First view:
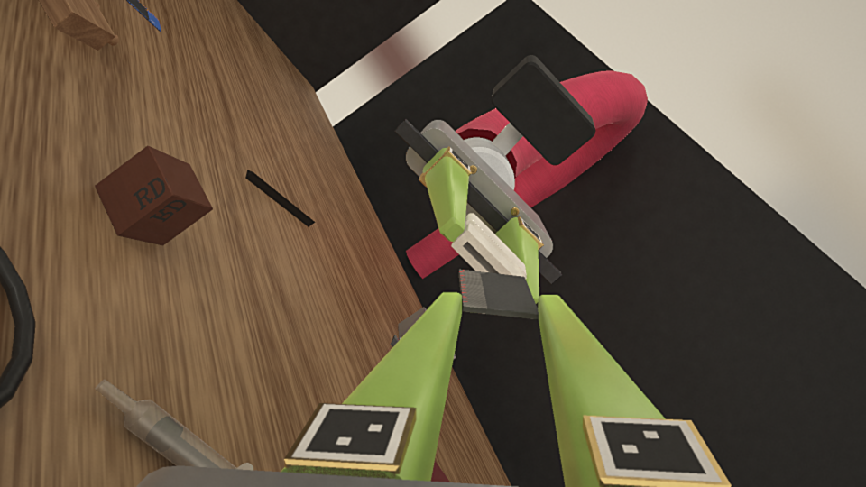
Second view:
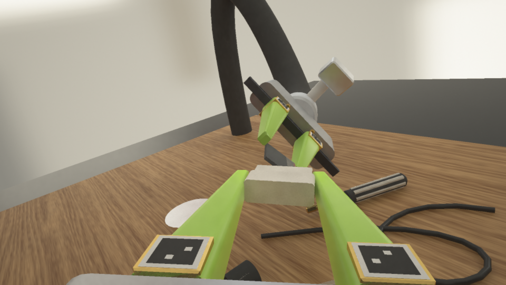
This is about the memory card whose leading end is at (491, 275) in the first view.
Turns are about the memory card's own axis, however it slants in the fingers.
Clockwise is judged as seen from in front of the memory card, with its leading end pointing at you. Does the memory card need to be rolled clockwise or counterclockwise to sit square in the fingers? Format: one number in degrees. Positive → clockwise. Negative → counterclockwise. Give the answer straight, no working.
8

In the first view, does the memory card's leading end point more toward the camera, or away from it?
away

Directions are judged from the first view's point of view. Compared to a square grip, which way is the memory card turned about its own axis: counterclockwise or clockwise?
clockwise
